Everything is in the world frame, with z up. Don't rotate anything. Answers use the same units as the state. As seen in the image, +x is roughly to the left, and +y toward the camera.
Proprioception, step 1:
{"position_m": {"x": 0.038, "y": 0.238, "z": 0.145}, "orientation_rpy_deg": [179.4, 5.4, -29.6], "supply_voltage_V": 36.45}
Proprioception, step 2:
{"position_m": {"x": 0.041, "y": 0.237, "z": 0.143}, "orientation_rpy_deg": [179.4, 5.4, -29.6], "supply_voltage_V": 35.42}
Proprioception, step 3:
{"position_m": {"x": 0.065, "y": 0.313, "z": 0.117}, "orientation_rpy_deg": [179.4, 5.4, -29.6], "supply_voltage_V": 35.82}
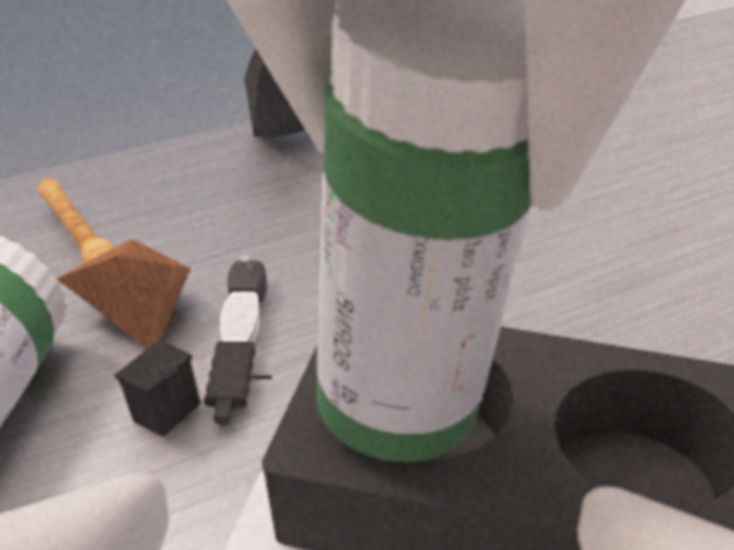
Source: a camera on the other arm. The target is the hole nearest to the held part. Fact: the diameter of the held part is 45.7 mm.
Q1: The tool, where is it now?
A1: {"x": 0.065, "y": 0.313, "z": 0.117}

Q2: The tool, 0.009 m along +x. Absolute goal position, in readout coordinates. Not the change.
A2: {"x": 0.074, "y": 0.313, "z": 0.117}

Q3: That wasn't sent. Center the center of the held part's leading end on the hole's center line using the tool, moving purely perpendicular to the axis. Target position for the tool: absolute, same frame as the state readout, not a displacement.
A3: {"x": 0.059, "y": 0.303, "z": 0.117}
